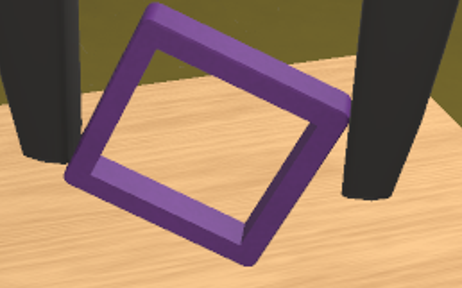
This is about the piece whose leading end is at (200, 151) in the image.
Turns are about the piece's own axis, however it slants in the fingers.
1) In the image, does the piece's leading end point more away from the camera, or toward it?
Toward

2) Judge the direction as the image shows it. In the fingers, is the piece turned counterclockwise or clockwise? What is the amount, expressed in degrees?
23.1° clockwise

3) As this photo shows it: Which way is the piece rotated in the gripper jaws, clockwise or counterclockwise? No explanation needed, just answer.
Clockwise
